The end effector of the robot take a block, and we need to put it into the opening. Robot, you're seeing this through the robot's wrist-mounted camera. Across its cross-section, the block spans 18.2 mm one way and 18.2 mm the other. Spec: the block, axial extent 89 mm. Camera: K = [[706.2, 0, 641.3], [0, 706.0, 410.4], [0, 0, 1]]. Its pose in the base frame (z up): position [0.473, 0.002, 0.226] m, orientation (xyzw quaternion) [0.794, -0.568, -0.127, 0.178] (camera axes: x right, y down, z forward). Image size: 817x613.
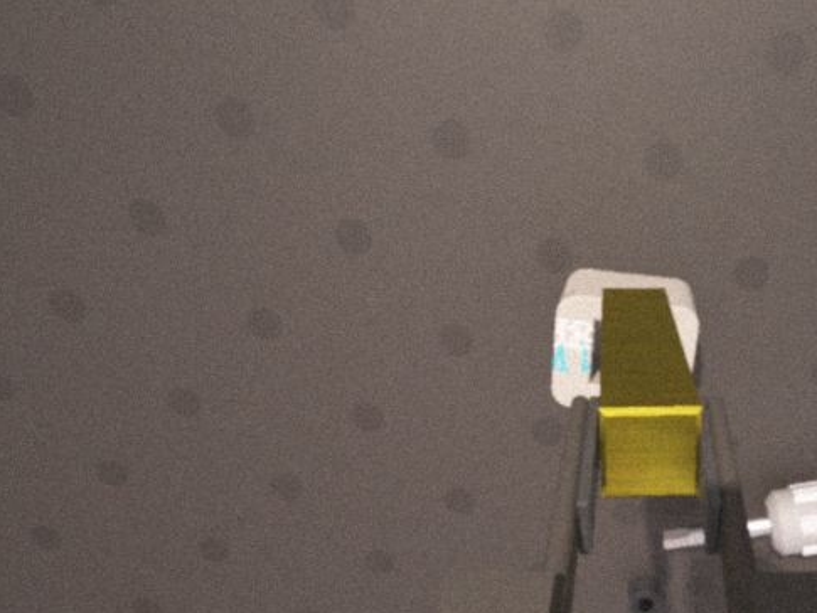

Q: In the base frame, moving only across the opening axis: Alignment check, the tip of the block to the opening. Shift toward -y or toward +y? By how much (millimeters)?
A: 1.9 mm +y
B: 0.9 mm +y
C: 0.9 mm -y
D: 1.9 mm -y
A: D
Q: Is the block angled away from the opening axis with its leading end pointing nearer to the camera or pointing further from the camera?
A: Further
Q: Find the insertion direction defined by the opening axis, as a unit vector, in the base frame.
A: [0.00, 0.00, -1.00]
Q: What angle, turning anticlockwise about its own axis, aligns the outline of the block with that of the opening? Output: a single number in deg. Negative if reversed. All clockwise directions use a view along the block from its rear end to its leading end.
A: -6
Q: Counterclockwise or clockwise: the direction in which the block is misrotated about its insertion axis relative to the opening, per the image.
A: counterclockwise
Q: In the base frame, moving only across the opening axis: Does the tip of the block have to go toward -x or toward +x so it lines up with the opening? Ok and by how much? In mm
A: 13.5 mm -x
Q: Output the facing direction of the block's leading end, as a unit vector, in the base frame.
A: [-0.04, 0.03, -1.00]
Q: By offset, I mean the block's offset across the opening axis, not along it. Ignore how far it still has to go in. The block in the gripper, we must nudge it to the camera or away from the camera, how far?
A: Away from the camera, 13.6 mm.
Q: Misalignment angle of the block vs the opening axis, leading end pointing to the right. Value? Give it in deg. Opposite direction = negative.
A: -3
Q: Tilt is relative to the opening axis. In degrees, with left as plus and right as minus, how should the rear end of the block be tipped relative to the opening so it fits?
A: +3°
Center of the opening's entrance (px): (625, 357)
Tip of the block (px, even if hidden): (633, 317)
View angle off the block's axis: 16 deg
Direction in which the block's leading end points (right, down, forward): [-0.05, -0.40, 0.91]
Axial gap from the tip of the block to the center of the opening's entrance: 2.3 mm
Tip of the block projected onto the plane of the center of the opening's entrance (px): (633, 315)
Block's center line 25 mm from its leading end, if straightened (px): (632, 346)
